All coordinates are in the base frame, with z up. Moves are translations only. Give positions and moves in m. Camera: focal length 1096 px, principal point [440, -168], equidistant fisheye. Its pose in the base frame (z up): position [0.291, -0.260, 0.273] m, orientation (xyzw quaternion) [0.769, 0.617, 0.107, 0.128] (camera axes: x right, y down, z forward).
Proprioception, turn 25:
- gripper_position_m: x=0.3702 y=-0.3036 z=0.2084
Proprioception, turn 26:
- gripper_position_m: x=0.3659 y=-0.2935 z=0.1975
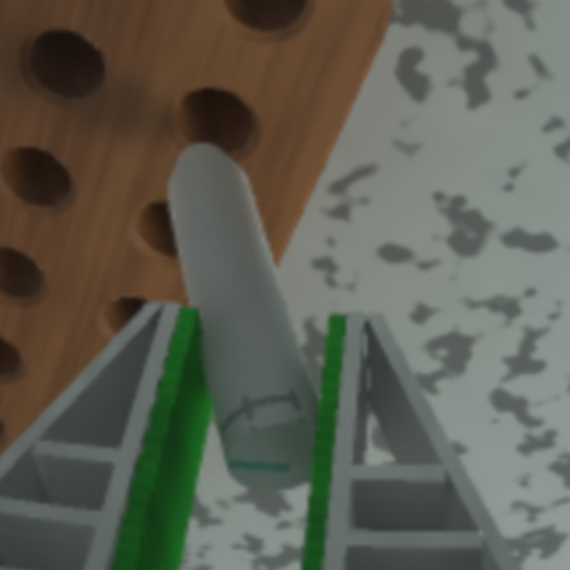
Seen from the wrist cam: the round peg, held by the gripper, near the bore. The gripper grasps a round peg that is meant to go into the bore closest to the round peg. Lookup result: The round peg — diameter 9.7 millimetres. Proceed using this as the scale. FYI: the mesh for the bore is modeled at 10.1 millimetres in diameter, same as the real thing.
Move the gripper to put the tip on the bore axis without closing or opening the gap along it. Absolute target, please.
x=0.3636 y=-0.2920 z=0.1975
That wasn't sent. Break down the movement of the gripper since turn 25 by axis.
x=-0.0043 y=0.0101 z=-0.0109
